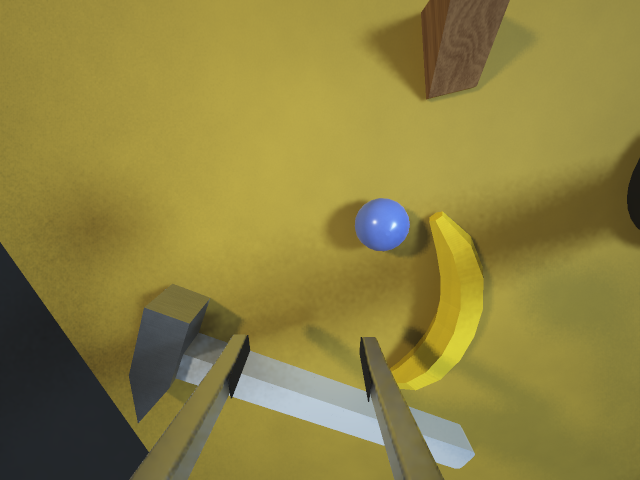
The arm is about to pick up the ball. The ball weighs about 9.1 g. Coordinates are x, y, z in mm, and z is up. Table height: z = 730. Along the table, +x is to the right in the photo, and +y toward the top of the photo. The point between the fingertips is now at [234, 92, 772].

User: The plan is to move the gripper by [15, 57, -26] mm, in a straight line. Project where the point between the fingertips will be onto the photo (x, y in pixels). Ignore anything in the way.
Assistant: [331, 233]

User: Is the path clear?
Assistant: No.
